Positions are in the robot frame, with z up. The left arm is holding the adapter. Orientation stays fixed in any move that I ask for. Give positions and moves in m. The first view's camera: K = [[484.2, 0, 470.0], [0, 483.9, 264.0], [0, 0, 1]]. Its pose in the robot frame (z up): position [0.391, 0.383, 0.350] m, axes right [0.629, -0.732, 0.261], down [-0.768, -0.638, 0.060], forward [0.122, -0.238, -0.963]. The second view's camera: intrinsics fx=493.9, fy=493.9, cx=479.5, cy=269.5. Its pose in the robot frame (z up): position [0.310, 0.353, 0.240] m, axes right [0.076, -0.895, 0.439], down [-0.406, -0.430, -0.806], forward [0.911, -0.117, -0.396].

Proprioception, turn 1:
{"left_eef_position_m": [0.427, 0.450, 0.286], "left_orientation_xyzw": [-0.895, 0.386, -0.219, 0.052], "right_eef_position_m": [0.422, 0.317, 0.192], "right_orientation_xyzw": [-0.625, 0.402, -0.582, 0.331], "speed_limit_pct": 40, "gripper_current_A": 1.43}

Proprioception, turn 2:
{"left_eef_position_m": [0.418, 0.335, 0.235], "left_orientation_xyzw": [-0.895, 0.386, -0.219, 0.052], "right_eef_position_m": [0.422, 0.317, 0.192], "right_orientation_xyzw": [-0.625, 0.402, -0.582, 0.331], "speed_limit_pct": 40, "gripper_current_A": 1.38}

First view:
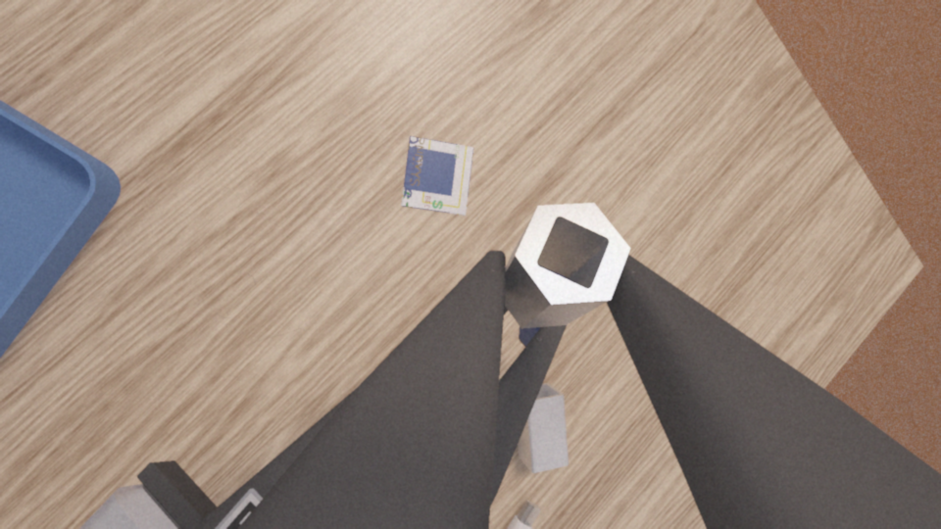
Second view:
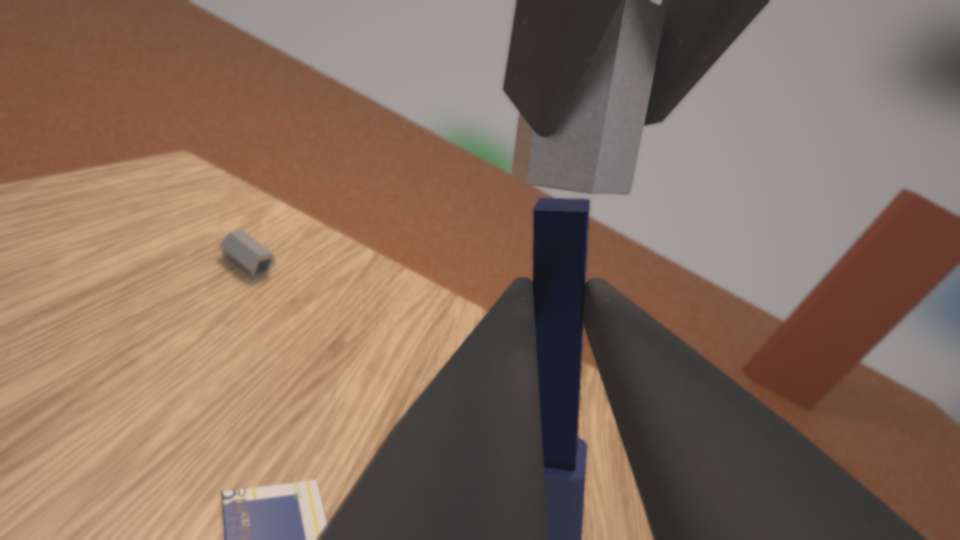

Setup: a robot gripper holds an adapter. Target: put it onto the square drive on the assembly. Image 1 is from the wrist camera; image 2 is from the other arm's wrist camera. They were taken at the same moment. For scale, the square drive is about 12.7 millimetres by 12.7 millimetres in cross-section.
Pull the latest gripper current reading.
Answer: 1.38 A
